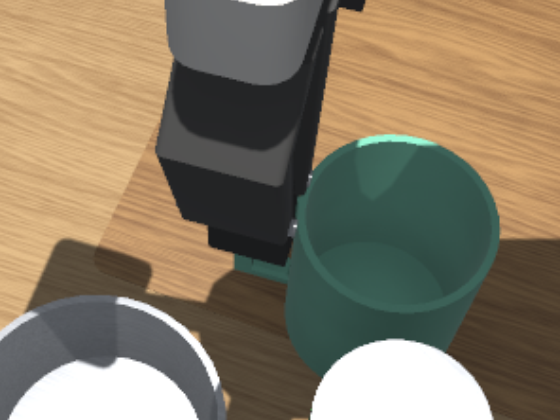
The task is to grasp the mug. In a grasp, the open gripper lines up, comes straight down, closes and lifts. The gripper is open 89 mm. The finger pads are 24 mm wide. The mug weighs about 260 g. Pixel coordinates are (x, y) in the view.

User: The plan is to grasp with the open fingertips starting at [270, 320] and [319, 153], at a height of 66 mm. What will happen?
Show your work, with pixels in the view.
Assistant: Way in: clear.
The fingers overlap it by 36 mm from their tips.
Width at the pads: 57 mm
Once gripped, the pads press on it head-on.
Weight: about 260 g
Center of mass: [367, 274], 32 mm horizontally from the middle of where it's gripped
The pads can hold that.
Answer: It's held firmly, and lifts cleanly.
